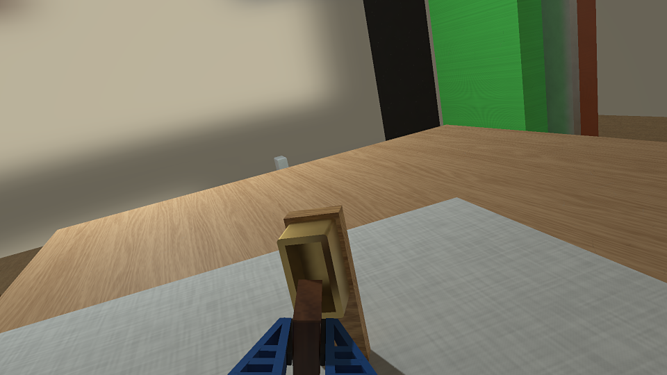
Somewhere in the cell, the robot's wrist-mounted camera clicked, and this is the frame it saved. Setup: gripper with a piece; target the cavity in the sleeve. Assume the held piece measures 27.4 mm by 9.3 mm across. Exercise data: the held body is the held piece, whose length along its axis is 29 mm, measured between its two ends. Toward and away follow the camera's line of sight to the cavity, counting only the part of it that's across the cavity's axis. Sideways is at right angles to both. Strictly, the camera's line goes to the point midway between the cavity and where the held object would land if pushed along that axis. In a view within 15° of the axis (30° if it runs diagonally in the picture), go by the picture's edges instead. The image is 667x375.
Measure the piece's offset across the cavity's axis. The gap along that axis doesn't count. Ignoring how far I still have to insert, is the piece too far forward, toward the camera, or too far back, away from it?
It's too far back.
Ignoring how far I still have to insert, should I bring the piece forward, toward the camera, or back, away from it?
I should bring it forward.
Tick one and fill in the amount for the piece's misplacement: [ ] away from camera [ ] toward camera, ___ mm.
Away from camera, 3 mm
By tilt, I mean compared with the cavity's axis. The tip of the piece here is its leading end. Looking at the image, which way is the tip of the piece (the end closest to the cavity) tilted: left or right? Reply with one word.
left
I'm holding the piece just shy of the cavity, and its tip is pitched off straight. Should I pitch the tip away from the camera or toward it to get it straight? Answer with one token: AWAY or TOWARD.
TOWARD
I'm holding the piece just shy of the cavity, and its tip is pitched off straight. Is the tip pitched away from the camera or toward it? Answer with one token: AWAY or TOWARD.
AWAY
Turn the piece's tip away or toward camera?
toward
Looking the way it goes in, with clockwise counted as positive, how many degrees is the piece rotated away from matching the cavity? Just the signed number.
+12
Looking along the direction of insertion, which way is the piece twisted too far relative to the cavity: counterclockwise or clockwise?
clockwise
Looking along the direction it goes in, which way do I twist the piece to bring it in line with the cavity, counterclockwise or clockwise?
Twist it 12° counterclockwise.
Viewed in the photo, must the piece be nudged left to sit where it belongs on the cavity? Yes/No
Yes
